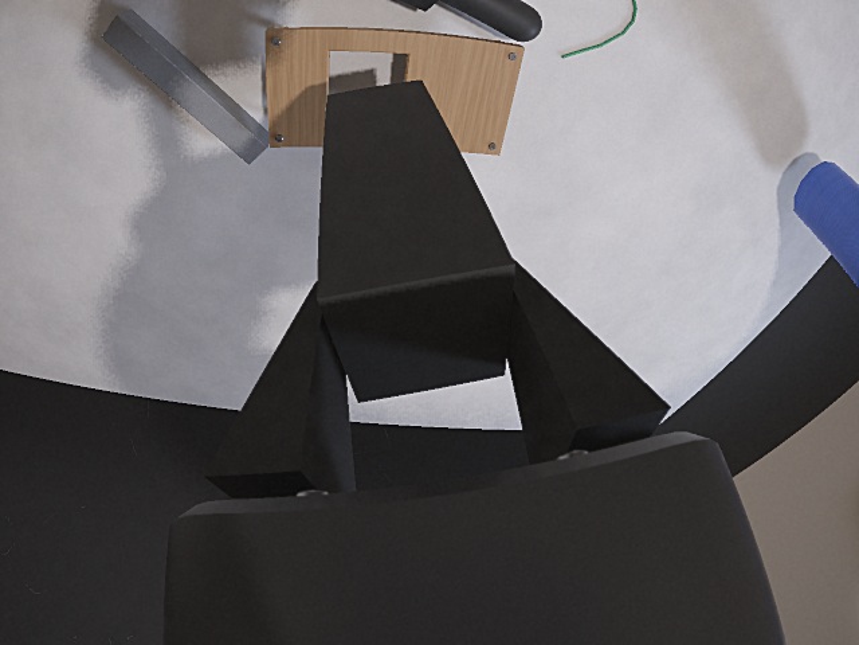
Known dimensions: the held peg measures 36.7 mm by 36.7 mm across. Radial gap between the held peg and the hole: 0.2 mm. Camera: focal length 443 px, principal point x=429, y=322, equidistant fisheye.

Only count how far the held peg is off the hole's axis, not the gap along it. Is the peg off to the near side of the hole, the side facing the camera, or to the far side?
far
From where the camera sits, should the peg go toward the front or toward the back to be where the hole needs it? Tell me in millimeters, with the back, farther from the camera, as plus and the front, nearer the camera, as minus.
-3.4 mm
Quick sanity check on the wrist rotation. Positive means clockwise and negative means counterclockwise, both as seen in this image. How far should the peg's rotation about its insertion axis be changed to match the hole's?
12°
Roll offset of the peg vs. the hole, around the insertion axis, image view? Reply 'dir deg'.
ccw 12
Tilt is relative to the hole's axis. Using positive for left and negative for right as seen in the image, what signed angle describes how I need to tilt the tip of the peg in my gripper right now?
-3°
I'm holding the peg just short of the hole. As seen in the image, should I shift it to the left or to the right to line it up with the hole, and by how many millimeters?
To the left, 5.6 mm
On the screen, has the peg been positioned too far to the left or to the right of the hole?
It has been positioned too far to the right.
